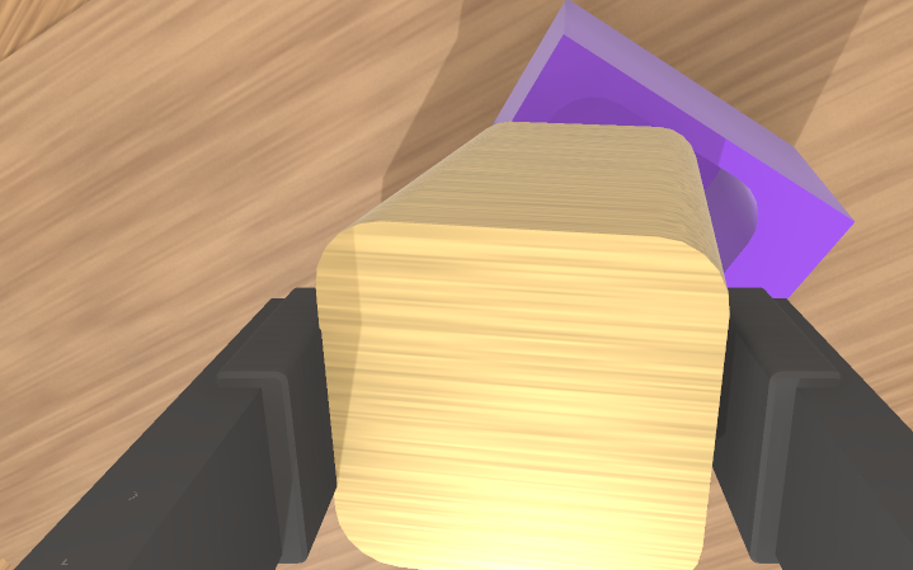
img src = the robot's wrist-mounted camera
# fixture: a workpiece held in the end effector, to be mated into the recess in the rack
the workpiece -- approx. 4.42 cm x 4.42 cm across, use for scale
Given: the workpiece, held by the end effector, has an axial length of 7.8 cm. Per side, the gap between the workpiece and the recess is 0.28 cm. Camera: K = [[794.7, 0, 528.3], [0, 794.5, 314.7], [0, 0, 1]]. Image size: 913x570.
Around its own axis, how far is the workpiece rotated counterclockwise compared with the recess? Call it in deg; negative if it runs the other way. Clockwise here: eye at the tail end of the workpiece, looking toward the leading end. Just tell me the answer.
30.8
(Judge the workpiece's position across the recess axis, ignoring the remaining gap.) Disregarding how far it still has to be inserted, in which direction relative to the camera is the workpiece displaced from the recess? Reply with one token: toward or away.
toward
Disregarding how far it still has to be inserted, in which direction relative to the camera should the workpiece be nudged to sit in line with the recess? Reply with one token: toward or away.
away
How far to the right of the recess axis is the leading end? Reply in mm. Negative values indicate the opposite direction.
-6.7
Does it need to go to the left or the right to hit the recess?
right
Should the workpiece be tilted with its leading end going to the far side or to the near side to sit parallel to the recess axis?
Near side
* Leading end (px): [579, 235]
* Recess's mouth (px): [611, 239]
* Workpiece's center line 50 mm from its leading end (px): [546, 327]
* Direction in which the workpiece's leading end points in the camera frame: [0.15, -0.36, 0.92]
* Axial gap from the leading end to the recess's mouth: 8.9 mm
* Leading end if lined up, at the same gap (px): [613, 256]
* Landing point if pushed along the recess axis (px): [579, 219]
